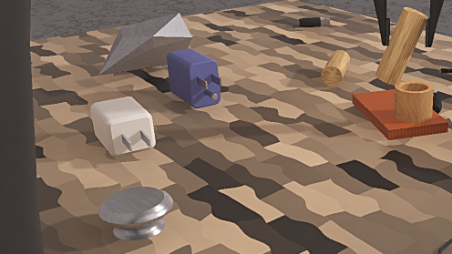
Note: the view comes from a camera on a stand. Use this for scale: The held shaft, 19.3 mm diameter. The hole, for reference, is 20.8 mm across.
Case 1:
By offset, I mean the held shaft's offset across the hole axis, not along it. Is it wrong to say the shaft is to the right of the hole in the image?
Yes
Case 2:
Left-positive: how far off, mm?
20.8 mm
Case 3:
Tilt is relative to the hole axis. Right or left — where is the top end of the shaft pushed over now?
It is pushed over to the right.
